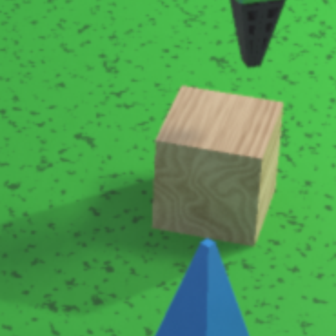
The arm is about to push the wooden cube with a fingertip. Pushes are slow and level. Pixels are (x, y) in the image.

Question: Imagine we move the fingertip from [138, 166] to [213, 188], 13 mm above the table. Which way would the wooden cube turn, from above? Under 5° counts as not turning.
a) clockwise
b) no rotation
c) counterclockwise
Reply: b
